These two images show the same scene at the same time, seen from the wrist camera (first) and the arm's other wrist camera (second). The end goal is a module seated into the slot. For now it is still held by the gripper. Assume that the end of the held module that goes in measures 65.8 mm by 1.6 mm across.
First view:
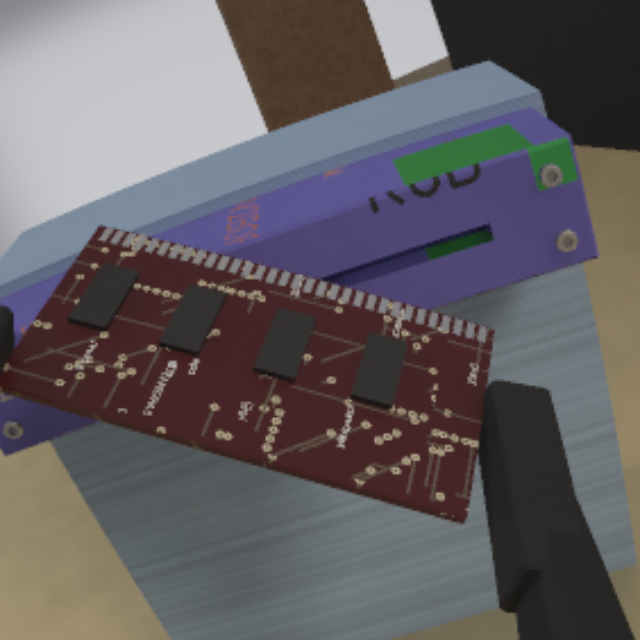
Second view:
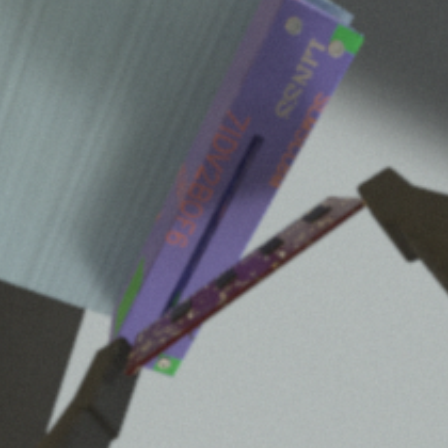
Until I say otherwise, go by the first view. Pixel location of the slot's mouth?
[307, 292]

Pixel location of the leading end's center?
[292, 275]

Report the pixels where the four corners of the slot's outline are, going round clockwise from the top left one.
[127, 347], [489, 223], [494, 240], [135, 362]

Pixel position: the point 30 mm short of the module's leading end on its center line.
[237, 409]

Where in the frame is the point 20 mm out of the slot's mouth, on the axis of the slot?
[311, 341]

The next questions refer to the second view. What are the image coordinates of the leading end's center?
[233, 267]

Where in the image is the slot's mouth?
[206, 238]

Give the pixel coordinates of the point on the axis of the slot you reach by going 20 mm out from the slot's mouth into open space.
[209, 272]

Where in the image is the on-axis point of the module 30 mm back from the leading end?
[243, 283]

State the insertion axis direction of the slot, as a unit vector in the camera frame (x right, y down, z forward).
[-0.09, -0.51, 0.86]

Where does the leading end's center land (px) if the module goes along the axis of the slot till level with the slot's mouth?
[230, 248]

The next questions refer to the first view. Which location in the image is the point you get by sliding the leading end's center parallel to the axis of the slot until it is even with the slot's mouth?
[291, 251]

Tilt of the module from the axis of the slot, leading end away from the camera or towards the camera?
towards

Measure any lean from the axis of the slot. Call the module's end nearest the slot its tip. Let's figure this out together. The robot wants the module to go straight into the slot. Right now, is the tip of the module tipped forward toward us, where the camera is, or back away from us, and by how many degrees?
Forward toward us, 16 degrees.

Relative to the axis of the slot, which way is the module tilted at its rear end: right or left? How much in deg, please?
left, 16 degrees

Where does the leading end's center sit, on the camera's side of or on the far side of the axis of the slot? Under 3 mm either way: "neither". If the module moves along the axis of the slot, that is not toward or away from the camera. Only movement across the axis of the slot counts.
camera's side

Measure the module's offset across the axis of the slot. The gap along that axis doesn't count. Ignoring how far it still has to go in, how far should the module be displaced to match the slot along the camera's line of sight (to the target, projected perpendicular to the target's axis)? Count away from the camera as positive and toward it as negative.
+8 mm

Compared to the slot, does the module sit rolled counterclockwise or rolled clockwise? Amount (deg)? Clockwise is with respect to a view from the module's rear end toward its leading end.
clockwise, 30 degrees

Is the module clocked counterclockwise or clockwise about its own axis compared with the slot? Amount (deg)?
clockwise, 30 degrees
